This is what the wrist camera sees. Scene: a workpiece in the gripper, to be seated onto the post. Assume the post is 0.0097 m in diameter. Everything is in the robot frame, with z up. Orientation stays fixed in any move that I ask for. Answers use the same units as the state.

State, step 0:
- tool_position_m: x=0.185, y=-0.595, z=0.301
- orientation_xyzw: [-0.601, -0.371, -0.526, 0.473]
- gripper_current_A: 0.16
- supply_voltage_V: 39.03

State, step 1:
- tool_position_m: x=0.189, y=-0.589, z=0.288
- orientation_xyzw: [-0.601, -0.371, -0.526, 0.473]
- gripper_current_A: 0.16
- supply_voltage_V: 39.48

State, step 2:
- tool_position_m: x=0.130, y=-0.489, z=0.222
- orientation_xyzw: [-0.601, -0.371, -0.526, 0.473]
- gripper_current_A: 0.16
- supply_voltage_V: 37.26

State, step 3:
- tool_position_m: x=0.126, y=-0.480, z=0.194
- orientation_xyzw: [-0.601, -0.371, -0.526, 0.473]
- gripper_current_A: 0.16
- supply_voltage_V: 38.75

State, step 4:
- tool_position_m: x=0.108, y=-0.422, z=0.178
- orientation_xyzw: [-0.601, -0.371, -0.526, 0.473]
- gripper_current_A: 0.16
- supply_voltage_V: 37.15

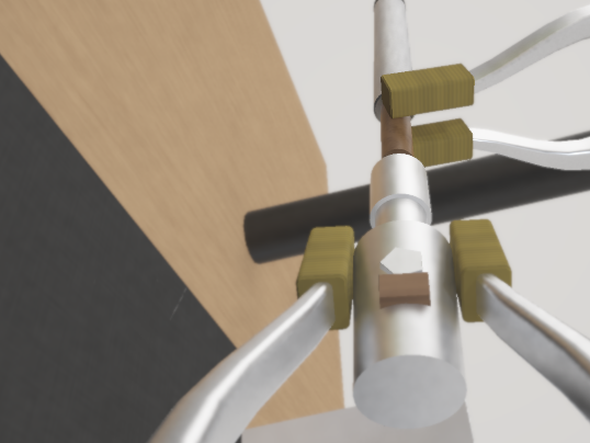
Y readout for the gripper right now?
-0.422
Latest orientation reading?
[-0.601, -0.371, -0.526, 0.473]
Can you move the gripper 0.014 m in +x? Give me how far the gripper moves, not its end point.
x=0.014, y=0.000, z=0.000
